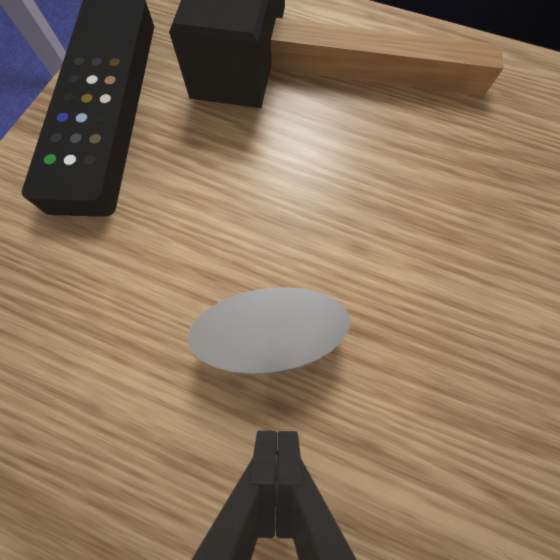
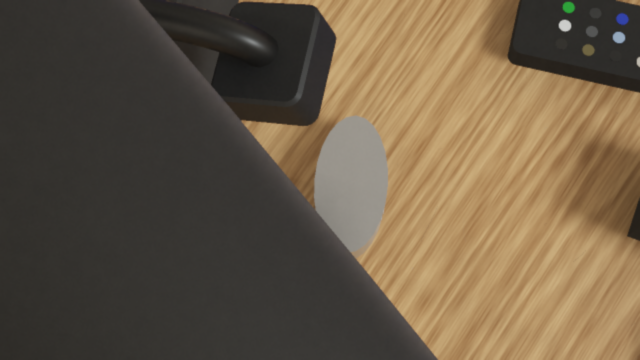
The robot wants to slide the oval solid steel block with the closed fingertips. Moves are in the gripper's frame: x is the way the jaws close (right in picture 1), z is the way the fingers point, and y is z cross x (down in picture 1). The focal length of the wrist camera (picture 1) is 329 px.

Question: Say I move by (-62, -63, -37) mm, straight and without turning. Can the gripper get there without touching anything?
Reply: Yes.

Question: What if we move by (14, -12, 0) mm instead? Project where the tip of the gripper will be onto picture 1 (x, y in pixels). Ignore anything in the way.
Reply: (306, 426)
